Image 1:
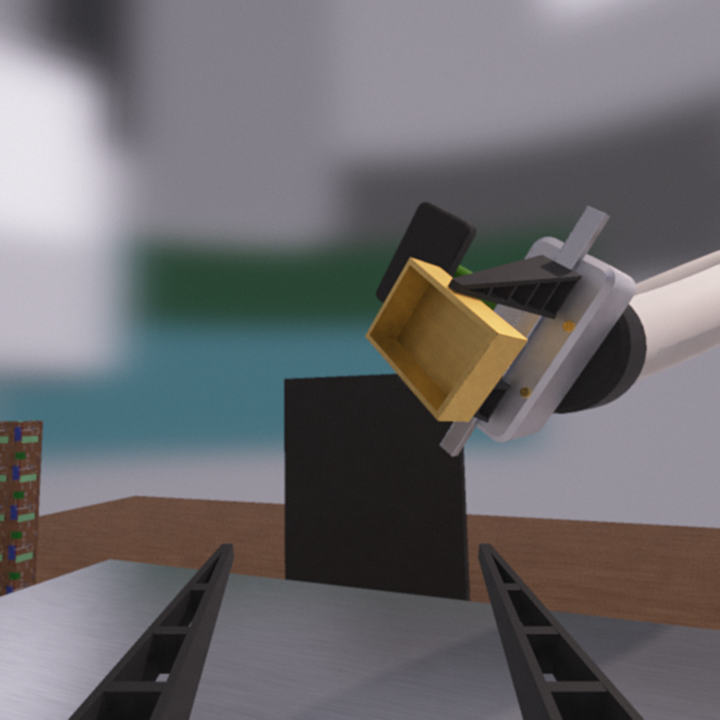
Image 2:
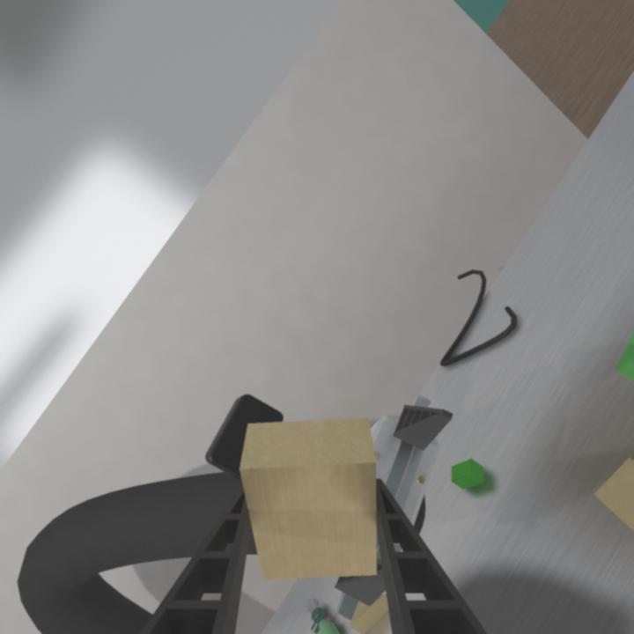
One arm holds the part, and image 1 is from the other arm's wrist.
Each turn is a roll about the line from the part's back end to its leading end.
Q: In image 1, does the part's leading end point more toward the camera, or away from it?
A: Toward
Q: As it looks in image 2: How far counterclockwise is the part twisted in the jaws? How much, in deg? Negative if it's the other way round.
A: +4
